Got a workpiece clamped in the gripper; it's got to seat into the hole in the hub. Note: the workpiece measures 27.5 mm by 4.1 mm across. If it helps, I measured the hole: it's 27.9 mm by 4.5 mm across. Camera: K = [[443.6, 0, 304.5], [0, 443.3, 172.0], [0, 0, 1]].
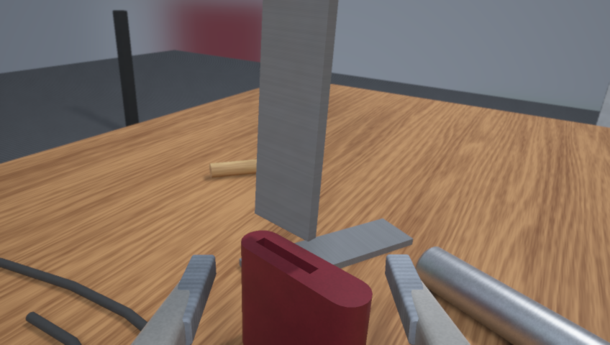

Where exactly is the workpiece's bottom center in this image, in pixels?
(283, 225)
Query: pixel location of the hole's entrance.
(285, 254)
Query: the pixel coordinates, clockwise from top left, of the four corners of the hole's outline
(255, 241), (264, 237), (318, 268), (309, 274)
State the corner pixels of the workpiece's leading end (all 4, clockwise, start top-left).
(254, 213), (262, 210), (315, 238), (307, 242)
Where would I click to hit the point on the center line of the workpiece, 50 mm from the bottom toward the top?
(292, 88)
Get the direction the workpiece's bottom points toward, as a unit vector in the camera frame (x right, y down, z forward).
[-0.07, 0.93, 0.36]
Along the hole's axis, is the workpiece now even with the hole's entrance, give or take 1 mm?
no
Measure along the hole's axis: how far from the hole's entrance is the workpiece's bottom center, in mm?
9.3 mm
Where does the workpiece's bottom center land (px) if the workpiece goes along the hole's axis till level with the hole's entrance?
(283, 247)
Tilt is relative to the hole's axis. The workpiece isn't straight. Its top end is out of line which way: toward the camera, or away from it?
away
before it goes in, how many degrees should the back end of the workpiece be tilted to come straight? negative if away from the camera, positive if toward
+2°
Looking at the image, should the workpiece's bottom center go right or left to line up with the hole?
right
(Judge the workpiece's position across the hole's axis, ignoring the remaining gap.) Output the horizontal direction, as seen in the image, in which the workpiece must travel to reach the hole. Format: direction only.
right
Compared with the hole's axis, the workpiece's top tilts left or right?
right
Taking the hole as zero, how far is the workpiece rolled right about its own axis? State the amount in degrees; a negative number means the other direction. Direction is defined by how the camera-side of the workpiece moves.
0
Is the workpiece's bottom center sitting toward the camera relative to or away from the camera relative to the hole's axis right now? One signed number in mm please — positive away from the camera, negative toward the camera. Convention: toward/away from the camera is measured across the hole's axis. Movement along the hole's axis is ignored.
4.8
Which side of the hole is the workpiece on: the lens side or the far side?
the far side
